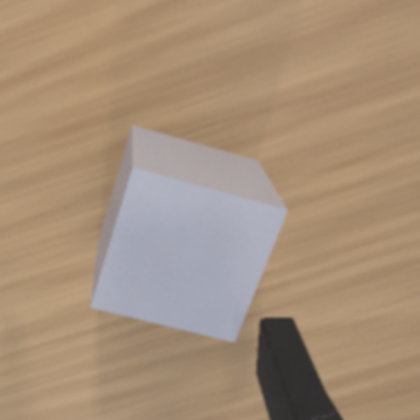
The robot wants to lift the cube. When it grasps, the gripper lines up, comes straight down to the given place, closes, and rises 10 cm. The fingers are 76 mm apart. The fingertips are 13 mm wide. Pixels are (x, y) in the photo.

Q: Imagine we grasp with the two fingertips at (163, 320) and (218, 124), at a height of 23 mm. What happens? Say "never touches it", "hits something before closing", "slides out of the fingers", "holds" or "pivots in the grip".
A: holds
